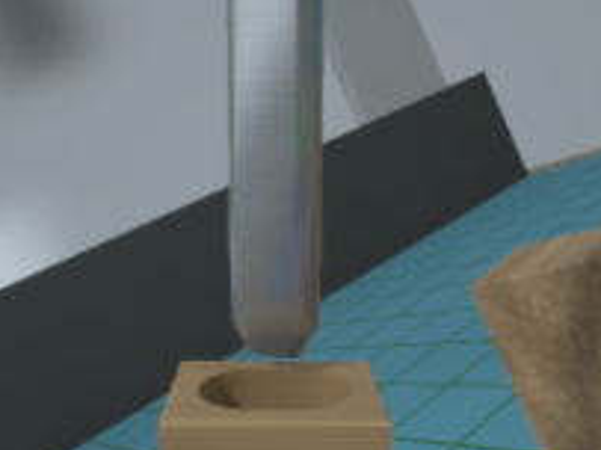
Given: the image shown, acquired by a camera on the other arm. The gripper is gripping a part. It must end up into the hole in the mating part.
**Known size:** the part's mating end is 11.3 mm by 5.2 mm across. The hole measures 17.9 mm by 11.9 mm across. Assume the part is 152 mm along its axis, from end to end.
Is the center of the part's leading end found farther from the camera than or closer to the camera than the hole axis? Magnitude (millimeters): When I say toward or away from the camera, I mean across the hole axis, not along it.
5.4 mm farther
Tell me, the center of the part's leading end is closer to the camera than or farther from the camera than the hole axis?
Farther
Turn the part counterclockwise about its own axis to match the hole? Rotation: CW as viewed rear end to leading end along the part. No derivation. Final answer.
Yes
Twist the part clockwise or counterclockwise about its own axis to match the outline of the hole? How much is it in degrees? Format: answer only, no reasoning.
22° counterclockwise
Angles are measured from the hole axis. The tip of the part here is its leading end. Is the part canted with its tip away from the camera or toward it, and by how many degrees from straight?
Tip away from the camera, 3°
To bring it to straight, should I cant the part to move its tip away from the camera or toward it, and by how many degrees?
Tip toward the camera, 3°
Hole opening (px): [275, 388]
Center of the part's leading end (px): [274, 351]
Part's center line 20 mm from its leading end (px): [274, 191]
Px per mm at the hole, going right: 8.6
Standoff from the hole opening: 2.5 mm
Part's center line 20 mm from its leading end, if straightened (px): [274, 190]
